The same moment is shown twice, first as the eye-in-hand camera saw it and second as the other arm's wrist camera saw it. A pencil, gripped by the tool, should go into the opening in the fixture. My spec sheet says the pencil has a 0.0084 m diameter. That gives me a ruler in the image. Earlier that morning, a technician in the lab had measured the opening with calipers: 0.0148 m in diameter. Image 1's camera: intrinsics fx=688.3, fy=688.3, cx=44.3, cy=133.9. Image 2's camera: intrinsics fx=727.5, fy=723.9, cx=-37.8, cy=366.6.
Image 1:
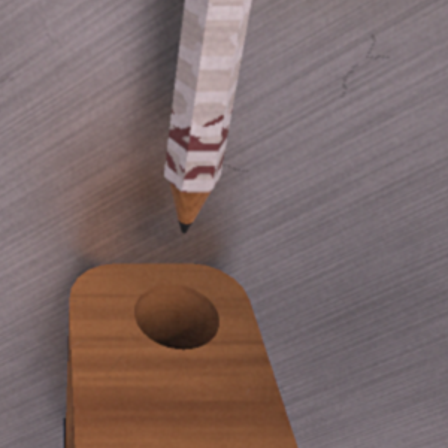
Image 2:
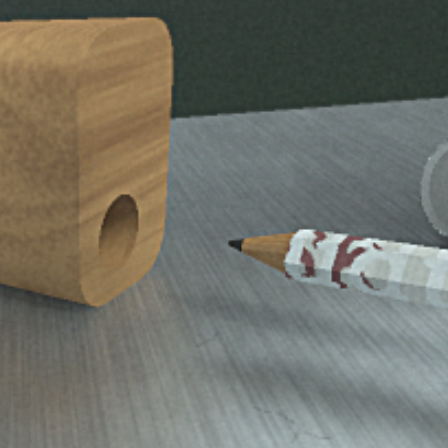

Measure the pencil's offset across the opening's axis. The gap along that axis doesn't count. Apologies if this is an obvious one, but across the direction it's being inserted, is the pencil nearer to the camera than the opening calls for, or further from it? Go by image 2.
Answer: further
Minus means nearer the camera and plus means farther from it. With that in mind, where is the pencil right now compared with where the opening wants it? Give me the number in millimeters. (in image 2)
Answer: +0.7 mm
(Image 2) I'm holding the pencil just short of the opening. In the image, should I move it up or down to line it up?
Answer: down
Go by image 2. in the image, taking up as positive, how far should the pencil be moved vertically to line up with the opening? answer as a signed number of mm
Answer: -1.6 mm
